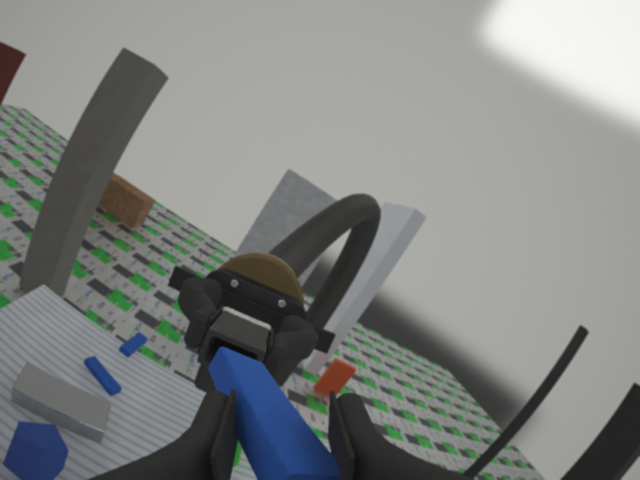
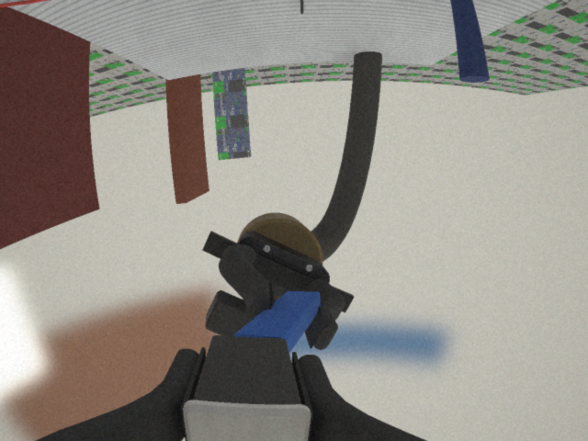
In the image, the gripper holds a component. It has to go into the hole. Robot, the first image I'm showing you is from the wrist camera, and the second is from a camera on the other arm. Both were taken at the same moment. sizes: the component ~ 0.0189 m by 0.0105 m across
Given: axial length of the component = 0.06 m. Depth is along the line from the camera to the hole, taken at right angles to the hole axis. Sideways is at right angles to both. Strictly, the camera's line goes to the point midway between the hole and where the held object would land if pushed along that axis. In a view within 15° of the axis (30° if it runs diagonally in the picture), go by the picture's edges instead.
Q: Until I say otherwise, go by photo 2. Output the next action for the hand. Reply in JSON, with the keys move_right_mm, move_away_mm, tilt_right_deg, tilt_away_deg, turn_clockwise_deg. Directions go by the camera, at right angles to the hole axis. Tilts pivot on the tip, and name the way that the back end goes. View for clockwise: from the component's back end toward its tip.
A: {"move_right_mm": -3.2, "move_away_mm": -1.4, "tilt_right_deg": -24, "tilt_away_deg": 1, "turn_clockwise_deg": -8}
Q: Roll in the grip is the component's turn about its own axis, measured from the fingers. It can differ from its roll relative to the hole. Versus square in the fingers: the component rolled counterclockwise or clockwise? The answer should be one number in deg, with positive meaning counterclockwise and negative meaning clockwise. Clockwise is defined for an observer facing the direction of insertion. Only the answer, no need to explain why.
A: -33
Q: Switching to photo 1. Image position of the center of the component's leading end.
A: [236, 366]
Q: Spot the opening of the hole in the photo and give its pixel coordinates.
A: [230, 357]
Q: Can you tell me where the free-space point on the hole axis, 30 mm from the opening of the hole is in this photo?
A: [216, 389]
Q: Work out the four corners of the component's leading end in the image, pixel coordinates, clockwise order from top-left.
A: [220, 345], [264, 363], [250, 385], [207, 369]
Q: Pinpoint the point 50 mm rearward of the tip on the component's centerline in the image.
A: [293, 462]
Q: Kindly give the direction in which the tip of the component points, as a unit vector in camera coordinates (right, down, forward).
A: [-0.48, -0.16, 0.86]
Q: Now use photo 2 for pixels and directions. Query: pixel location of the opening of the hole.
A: [248, 357]
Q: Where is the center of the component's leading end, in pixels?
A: [258, 348]
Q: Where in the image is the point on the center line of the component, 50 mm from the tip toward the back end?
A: [297, 306]
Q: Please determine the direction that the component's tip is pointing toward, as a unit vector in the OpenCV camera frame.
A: [-0.30, 0.05, -0.95]
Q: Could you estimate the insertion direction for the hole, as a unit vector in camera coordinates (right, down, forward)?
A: [0.12, 0.06, -0.99]
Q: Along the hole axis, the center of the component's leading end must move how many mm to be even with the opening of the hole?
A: 9.6 mm
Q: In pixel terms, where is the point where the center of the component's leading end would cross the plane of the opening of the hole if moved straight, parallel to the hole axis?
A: [258, 361]
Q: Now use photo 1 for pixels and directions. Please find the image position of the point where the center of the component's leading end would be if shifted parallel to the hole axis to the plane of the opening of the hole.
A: [239, 357]
